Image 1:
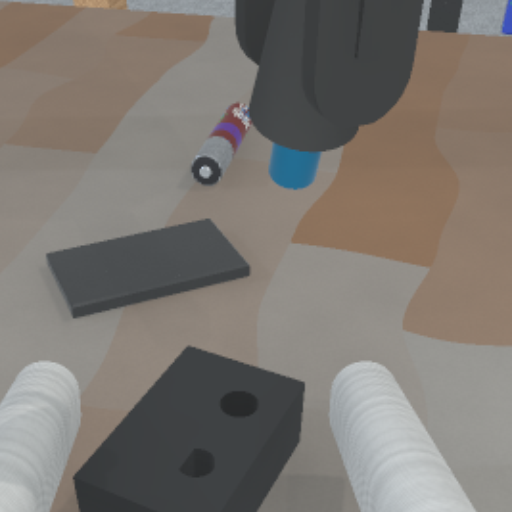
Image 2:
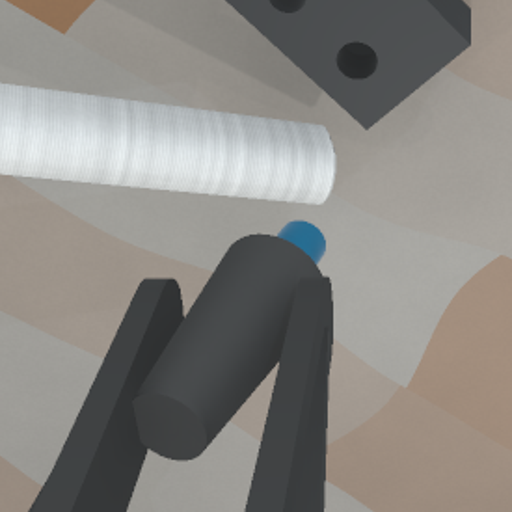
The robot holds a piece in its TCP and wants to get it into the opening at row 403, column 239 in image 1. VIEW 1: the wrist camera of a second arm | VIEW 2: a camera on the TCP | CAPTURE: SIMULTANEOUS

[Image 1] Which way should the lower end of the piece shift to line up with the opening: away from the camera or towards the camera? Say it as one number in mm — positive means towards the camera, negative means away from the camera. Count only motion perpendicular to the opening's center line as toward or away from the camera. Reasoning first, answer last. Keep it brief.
Image 1: leading end at (291, 173), opening at (239, 403)
Image 2: leading end at (304, 240), opening at (357, 60)
Let g be the gap along the axis, d the offset away from image 1's camera, and s the offset to the right in image 1
s ≈ 7.0 mm
In image 1 it looks 33.8 mm out along the axis: 0.74 g + 0.67 d - 0.02 s = 33.8
In image 2 it looks -2.0 mm across the axis (right is positive): 0.98 d - 0.19 s = -2.0
Solving: g = 46.5 mm, d = -0.7 mm
So: -0.7
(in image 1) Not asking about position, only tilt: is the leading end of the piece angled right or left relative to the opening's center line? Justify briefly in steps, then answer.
Leading end at (291, 173)
10 mm back along its center line: (304, 115)
If it were straight, that would be at (296, 105)
The difference has a component of 7.9 px right
At about 7.37 px/mm, that's 7.9 / 7.37 = 1.1 mm
Its tail end leans asin(1.1 / 10) = 6° that way, so its leading end points left
So: left
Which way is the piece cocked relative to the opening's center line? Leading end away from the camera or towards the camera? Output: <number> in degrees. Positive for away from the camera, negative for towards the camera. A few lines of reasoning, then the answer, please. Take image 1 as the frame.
If it were straight, the piece would be seen about 64° from end-on
It's seen about 50° from end-on
Its tail end leans 64 - 50 = 14° towards the camera, so its leading end points away from the camera
So: 14
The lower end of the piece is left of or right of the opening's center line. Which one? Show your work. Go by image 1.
Leading end at (291, 173), opening at (239, 403)
Gap along the axis ≈ 46.6 mm
Pushed straight in, it lands at (276, 407)
Its miss has a component of 37.7 px right
Scale that way ≈ 5.35 px/mm
Offset = 37.7 / 5.35 = 7.0 mm
So: right
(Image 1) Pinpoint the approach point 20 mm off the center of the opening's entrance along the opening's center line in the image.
(240, 317)
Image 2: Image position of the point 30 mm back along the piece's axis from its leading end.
(202, 378)
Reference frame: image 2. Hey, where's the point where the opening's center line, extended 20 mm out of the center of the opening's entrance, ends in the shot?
(345, 114)
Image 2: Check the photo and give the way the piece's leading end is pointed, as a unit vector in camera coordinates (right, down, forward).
[0.25, -0.45, 0.86]
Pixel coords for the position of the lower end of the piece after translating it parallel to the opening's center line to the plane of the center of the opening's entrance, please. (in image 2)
(339, 91)
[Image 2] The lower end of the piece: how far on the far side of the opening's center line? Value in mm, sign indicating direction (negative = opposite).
6.8
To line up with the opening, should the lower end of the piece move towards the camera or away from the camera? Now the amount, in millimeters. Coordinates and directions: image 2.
towards, 6.8 mm
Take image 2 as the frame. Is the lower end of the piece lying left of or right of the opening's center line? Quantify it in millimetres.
left, 2.0 mm
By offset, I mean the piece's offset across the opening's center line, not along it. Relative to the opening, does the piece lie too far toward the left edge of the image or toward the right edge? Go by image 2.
It lies too far toward the left edge.
